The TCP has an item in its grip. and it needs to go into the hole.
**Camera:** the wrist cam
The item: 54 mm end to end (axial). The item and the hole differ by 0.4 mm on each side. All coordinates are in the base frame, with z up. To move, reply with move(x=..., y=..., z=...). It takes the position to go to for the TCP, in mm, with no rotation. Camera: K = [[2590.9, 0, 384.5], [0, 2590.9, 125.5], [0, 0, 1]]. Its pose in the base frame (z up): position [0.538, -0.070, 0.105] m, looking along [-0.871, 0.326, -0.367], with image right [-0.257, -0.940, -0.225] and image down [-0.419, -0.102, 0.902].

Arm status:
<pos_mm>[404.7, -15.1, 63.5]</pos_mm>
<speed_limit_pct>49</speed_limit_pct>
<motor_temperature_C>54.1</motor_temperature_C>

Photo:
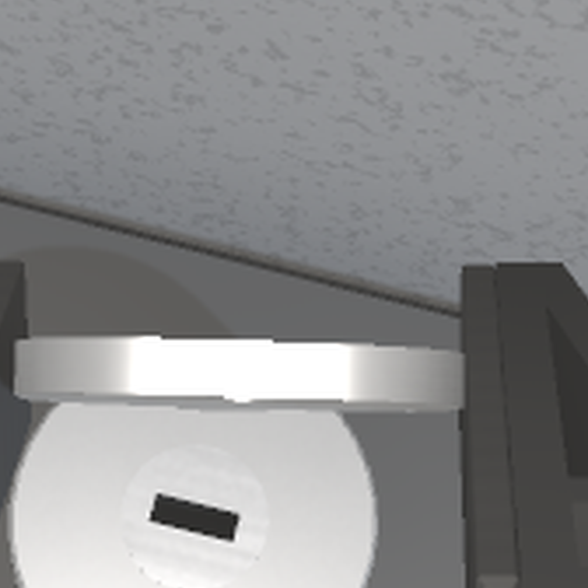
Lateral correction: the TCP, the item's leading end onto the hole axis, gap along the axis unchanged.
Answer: move(x=404.8, y=-14.8, z=64.0)
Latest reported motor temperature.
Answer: 54.1 C
